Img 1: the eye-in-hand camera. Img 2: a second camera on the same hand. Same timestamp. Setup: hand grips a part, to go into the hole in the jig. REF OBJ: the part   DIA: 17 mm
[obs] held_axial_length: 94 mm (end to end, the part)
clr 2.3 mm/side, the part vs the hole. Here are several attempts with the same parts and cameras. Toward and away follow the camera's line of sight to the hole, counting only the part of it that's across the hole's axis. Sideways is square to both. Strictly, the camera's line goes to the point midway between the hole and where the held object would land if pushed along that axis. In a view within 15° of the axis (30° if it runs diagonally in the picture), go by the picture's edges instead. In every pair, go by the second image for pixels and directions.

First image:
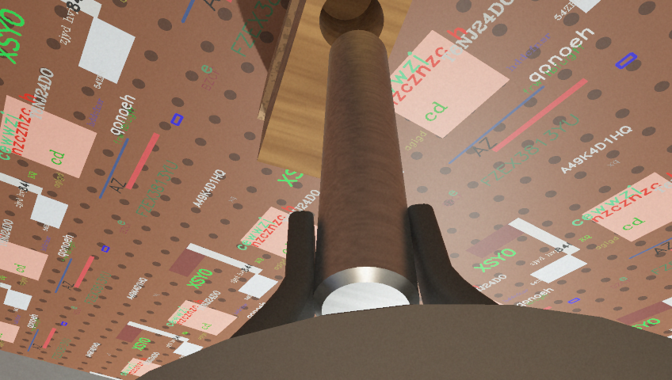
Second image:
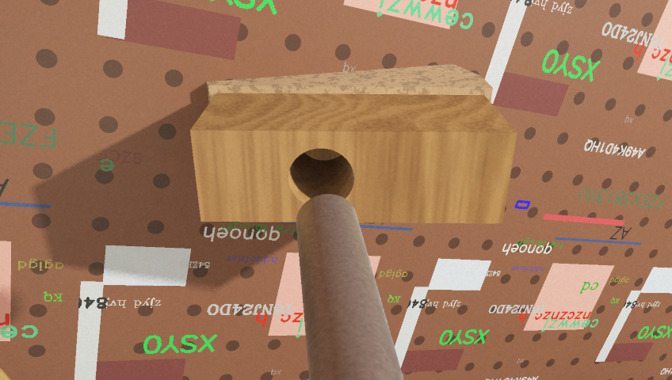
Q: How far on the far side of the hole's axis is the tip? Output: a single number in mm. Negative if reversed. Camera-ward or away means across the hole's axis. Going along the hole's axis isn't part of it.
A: -1.0

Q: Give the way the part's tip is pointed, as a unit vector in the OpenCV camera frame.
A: [-0.11, -0.46, 0.88]

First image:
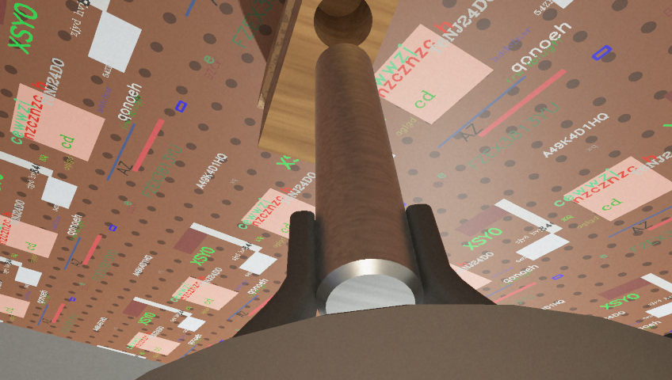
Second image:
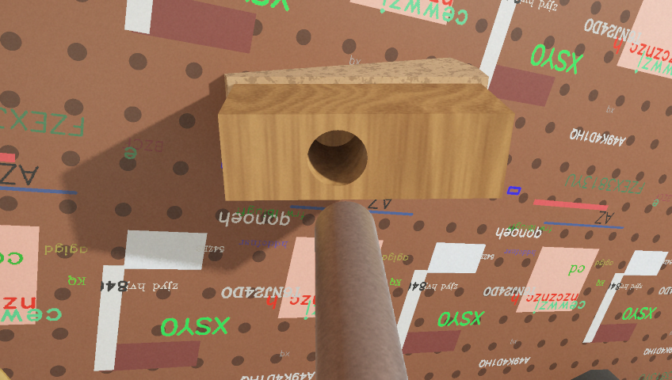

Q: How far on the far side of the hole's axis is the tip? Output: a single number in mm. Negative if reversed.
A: 2.1

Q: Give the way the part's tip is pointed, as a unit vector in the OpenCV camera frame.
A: [-0.04, -0.43, 0.90]

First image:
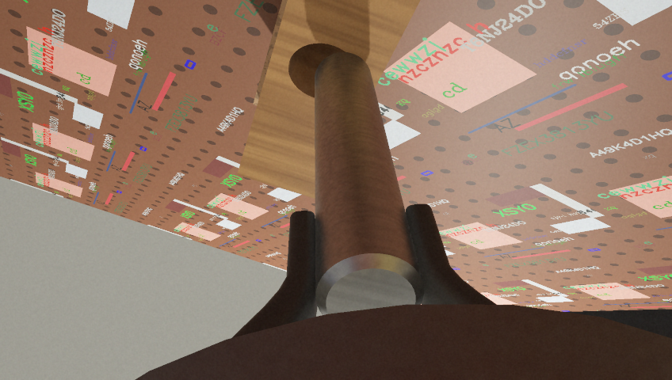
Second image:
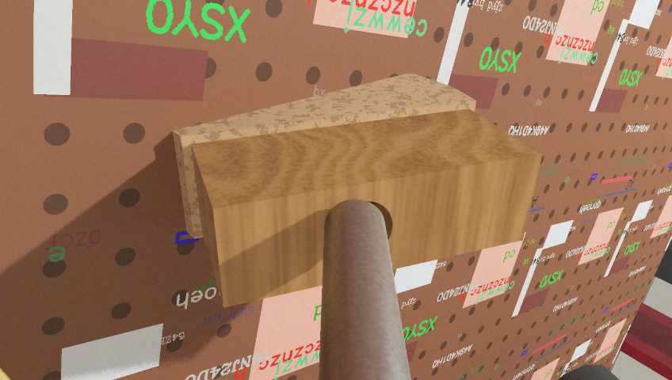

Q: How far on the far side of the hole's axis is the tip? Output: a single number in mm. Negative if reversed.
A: -6.4

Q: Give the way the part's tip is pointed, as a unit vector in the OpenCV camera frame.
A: [0.00, -0.44, 0.90]
